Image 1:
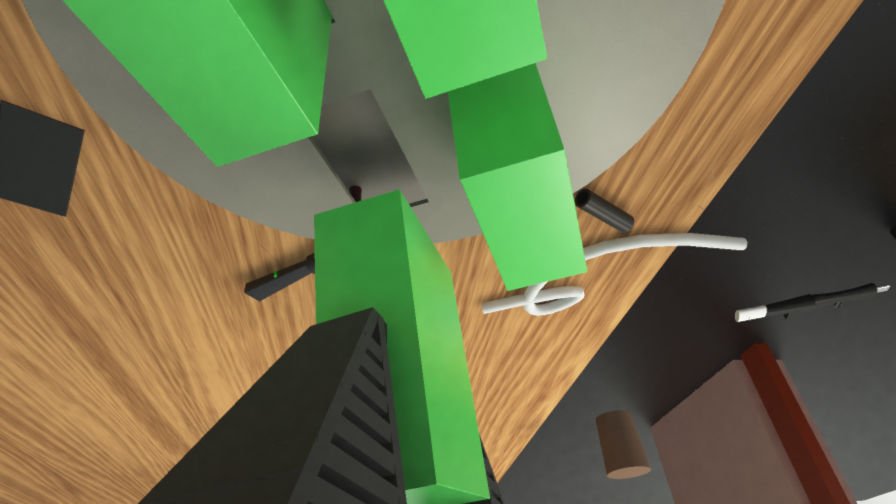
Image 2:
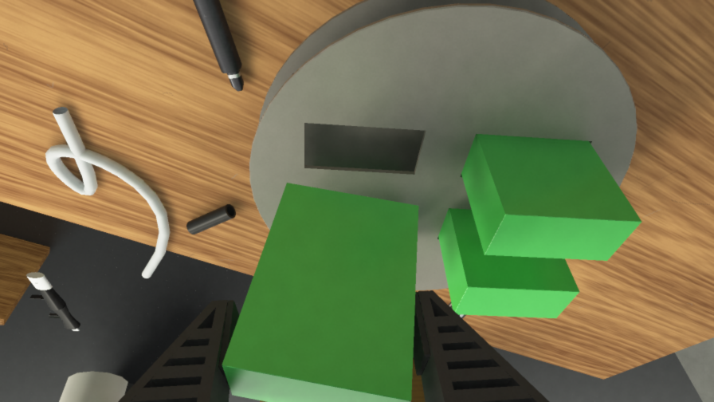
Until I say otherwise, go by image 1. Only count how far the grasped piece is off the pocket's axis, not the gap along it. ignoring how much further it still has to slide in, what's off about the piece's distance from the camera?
it's too far
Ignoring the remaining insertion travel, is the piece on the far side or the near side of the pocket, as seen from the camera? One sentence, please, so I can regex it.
It is on the far side.
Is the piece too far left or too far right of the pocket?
right
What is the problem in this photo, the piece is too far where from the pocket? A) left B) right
B
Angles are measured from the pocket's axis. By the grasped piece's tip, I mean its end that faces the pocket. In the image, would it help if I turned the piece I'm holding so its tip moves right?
Yes
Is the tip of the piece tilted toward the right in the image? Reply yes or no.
no
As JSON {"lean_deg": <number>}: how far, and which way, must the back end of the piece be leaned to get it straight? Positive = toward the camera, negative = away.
{"lean_deg": 7}
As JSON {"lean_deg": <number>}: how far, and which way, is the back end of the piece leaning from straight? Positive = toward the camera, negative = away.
{"lean_deg": -7}
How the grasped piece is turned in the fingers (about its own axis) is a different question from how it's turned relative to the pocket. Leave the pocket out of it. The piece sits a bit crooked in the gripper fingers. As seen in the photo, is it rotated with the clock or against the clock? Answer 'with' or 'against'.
with
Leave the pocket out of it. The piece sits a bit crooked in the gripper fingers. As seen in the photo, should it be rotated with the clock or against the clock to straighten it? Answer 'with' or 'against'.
against
